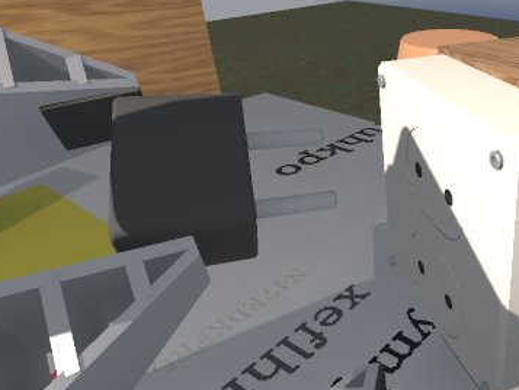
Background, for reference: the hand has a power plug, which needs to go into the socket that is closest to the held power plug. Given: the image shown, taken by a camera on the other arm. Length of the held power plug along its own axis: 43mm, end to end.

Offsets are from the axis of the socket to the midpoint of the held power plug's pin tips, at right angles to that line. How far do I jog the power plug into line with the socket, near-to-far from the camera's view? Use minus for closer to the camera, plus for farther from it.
+5 mm
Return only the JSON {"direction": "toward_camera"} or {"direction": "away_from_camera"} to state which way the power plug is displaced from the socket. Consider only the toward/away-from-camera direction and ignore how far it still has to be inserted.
{"direction": "toward_camera"}
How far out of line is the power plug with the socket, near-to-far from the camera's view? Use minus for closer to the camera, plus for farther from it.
-5 mm
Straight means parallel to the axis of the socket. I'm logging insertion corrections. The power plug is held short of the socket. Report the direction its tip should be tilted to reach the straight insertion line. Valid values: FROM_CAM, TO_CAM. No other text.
FROM_CAM
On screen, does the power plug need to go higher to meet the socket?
No
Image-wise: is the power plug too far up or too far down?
Too far up
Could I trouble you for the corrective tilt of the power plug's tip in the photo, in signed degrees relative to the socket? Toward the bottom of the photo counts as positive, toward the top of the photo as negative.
-7°
